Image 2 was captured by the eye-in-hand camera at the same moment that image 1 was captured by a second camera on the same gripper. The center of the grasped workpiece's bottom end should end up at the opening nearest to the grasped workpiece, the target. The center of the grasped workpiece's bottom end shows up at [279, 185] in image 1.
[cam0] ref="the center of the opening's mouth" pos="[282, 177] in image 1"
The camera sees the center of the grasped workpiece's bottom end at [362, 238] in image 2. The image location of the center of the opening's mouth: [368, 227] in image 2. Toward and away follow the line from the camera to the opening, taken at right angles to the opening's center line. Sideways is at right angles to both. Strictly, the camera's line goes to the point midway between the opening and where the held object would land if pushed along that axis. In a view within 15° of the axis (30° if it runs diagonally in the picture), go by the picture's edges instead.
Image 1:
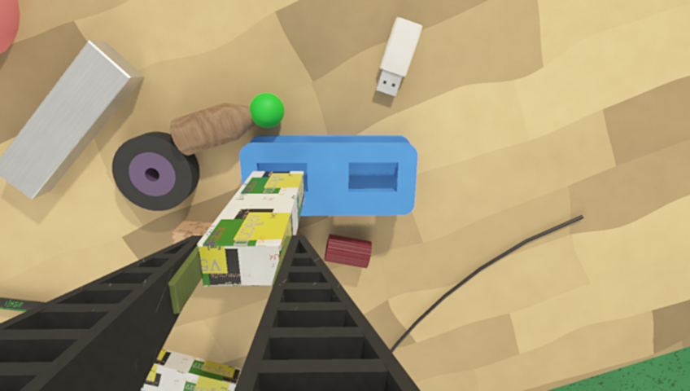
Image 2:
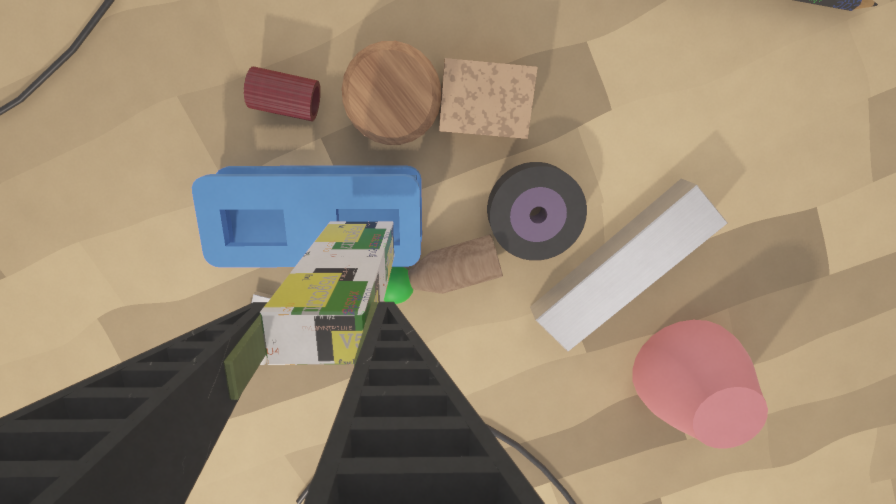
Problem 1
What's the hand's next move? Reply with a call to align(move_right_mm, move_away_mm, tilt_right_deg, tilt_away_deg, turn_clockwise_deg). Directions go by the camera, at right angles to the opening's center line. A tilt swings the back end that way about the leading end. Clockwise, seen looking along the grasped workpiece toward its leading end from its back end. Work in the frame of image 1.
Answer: align(-0.1, 0.5, 0, 0, 0)

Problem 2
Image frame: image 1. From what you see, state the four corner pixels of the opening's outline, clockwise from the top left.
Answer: [256, 162], [307, 162], [307, 191], [258, 192]

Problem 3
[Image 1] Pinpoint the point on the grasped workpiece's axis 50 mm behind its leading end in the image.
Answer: [261, 223]

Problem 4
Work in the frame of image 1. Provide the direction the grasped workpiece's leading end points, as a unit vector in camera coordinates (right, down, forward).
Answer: [-0.02, -0.33, 0.94]

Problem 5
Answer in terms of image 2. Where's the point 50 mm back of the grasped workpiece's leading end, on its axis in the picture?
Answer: [339, 286]

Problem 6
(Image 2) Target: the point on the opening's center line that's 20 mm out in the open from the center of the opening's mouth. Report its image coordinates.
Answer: [361, 241]

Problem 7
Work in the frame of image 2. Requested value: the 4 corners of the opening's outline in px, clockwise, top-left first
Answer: [335, 209], [399, 209], [400, 245], [338, 245]

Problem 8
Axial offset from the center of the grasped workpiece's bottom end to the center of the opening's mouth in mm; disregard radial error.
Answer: 14.7 mm

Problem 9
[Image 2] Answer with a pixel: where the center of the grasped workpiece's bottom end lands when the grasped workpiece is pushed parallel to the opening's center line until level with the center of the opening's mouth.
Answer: [367, 228]

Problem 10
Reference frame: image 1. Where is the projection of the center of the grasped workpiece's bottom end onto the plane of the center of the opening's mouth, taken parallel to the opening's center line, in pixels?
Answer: [283, 176]

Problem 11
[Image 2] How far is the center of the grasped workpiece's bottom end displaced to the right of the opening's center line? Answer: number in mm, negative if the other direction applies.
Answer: -0.1
